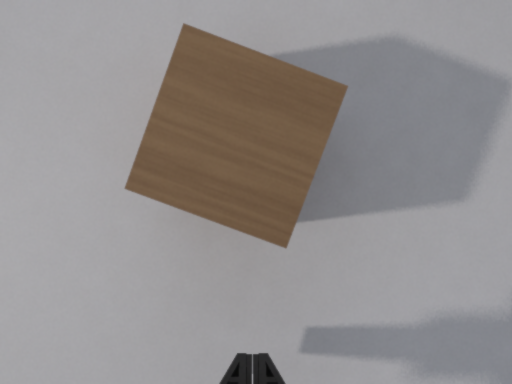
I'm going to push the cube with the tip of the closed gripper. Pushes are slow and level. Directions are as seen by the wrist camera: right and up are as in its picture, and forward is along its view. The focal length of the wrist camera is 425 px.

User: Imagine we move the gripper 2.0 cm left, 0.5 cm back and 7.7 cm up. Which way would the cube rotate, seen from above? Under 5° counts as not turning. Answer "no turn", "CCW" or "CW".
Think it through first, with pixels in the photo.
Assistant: The push goes from (252, 365) to (193, 142).
In the photo, it goes mostly up.
The center of mass is at (238, 142).
The push's line passes left of the center of mass.
Pushing up, left of the center of mass, turns it clockwise.
Answer: CW
